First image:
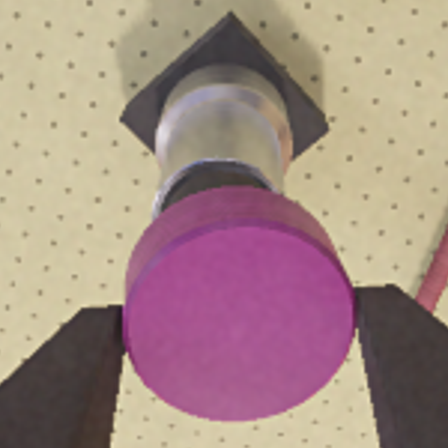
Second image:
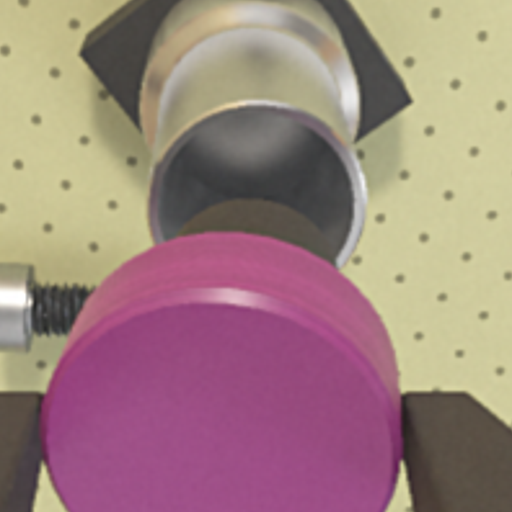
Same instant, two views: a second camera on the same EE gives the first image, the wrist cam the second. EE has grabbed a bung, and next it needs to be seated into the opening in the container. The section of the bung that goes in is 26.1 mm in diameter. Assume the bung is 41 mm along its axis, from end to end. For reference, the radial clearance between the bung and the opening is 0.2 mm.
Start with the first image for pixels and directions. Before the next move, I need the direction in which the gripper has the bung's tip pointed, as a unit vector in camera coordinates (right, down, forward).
[-0.10, -0.48, 0.87]
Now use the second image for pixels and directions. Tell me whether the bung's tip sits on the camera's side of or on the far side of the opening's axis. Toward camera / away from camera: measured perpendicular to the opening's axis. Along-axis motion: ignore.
Far side
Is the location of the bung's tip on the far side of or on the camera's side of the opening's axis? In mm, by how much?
Far side, 5.2 mm
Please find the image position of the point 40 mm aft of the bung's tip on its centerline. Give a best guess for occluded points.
(218, 450)
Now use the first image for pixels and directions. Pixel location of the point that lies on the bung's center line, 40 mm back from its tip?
(241, 327)
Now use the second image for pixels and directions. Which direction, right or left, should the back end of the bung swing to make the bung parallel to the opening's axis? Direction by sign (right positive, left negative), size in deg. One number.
5.9
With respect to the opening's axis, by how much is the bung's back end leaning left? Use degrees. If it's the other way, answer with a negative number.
5.9
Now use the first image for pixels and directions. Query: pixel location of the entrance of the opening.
(220, 223)
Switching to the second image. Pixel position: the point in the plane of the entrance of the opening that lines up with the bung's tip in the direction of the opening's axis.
(249, 246)
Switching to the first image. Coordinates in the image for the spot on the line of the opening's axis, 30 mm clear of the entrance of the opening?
(216, 294)
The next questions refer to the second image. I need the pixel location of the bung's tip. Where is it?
(251, 280)
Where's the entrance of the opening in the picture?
(256, 210)
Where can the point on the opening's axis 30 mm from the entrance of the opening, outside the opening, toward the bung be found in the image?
(262, 304)
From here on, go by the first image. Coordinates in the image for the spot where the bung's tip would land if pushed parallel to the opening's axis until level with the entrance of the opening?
(221, 200)
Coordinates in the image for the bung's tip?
(220, 224)
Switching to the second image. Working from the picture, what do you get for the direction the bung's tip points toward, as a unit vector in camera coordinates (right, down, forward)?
[0.10, -0.51, 0.86]
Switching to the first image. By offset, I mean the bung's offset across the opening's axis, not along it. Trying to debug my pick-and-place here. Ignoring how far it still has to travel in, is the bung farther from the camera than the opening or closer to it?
Closer
